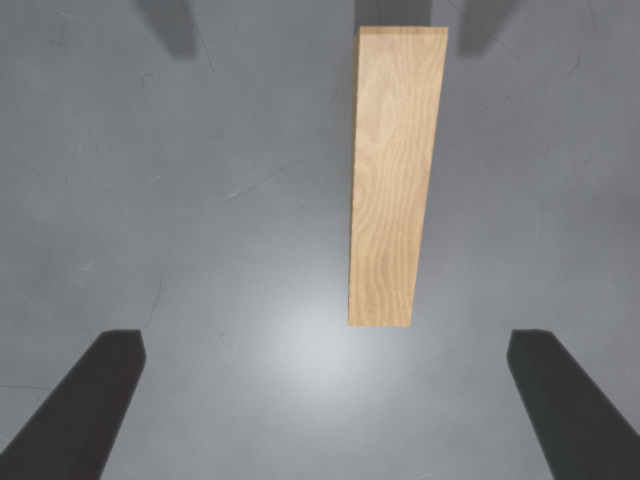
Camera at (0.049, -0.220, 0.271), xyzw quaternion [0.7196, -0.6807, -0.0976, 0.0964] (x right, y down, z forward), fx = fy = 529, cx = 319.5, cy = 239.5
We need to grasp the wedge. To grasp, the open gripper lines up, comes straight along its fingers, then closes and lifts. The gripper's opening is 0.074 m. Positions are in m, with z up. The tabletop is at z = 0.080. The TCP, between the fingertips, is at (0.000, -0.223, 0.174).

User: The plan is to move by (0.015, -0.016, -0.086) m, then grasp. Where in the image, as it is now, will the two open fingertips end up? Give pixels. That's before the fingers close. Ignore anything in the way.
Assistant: (269, 195) and (479, 194)

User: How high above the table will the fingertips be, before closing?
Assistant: 0.008 m

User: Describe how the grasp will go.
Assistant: It's held firmly, and lifts cleanly.

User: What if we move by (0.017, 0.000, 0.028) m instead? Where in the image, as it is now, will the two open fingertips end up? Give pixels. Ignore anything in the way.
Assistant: (76, 326) and (591, 325)

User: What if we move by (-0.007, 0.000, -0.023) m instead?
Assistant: (175, 326) and (473, 325)

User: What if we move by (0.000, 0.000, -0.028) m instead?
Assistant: (179, 292) and (472, 292)

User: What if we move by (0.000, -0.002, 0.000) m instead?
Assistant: (153, 343) and (518, 343)

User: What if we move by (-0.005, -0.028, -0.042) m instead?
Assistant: (291, 295) and (555, 295)
